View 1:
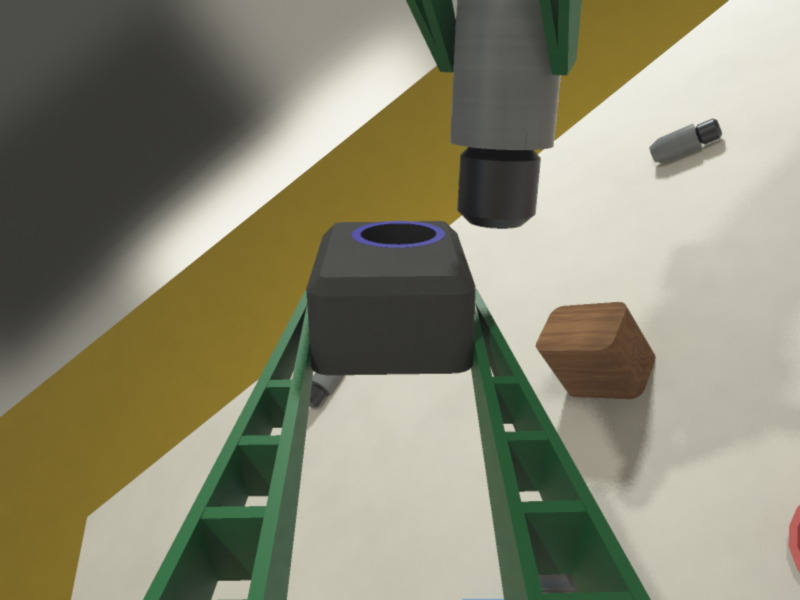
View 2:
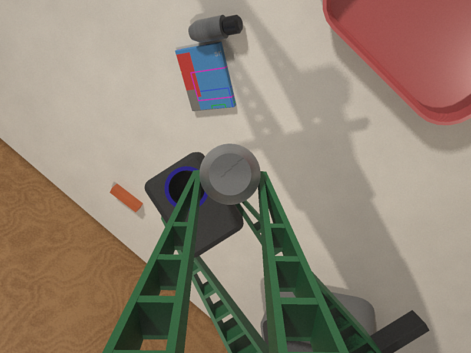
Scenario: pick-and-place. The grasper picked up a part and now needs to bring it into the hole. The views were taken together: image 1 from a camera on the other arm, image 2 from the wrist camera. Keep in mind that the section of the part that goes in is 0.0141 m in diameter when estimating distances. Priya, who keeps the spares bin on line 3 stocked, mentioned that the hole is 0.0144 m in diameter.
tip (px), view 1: [495, 222]
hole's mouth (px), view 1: [398, 233]
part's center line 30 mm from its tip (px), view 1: [508, 46]
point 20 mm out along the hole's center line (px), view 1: [397, 124]
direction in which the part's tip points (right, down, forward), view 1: [-0.03, 0.94, 0.33]
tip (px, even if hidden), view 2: [229, 173]
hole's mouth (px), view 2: [186, 188]
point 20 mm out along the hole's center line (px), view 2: [180, 194]
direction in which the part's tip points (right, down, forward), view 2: [-0.02, -0.01, 1.00]
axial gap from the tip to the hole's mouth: 0.0030 m
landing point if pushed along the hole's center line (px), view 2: [229, 173]
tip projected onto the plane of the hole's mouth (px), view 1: [494, 238]
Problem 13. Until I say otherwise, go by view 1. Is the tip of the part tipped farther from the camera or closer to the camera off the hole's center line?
closer
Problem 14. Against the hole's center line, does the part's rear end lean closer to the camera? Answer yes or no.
no
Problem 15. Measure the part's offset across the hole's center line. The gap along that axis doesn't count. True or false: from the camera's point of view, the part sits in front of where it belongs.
True
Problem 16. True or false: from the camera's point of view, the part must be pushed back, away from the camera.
True
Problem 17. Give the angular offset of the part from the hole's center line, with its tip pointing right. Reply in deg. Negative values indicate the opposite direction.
-2
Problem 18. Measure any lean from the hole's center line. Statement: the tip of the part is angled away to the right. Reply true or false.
false
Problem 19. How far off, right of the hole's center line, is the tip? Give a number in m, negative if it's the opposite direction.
0.0178
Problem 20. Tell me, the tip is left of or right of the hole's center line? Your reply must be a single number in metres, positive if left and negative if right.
-0.0178
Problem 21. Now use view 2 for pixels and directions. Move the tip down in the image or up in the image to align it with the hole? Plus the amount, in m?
down, 0.0060 m
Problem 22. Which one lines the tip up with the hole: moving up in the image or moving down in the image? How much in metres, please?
down, 0.0060 m
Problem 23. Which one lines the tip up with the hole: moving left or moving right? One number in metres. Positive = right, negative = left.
-0.0170
